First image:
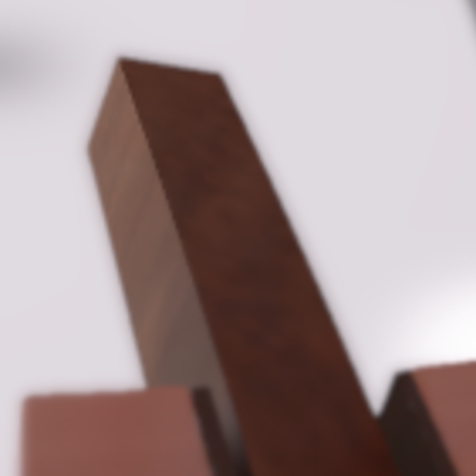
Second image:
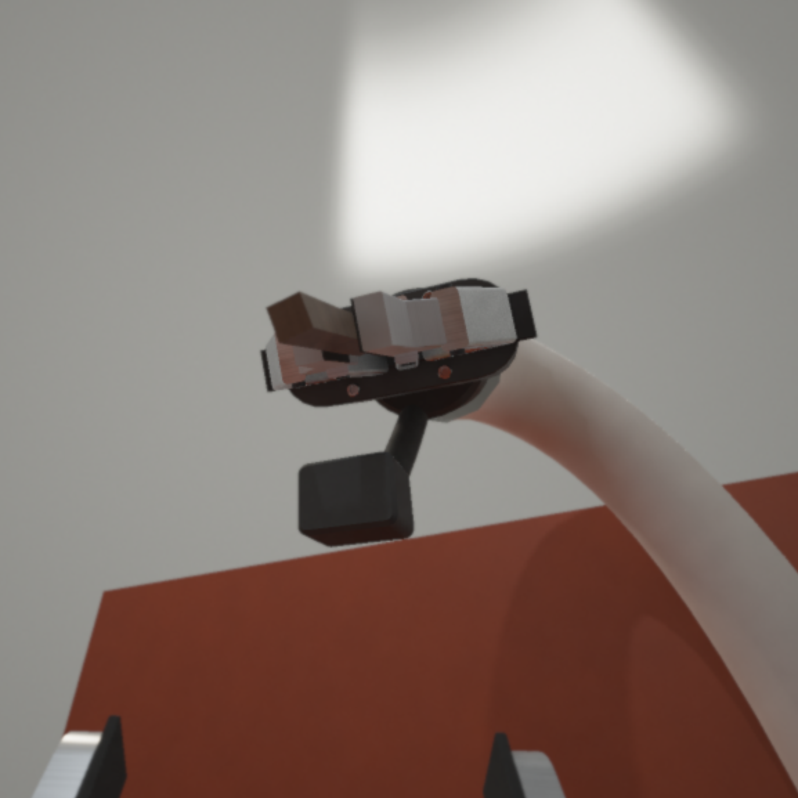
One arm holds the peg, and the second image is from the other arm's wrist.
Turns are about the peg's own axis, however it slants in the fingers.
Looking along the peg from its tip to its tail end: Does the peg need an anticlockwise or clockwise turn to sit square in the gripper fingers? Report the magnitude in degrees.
Clockwise, 11.3 degrees

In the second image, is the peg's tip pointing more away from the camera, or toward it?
Toward
